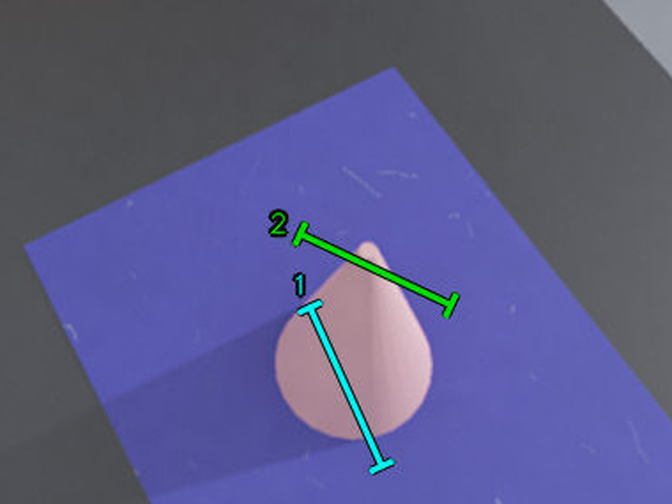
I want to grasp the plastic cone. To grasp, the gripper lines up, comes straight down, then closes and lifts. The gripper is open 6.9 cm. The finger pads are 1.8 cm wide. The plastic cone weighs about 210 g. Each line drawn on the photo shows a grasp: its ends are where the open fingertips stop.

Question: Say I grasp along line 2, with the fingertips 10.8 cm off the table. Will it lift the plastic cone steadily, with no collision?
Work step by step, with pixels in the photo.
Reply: Open fingertips: [300, 234] and [451, 305]
Way in: clear.
The fingers overlap it by 2.2 cm from their tips.
Width at the pads: 1.9 cm
Once gripped, the pads press on it about 15° from head-on.
Weight: about 210 g
Center of mass: [356, 337], 0.2 cm horizontally from the middle of where it's gripped
The pads can hold that.
Answer: Yes
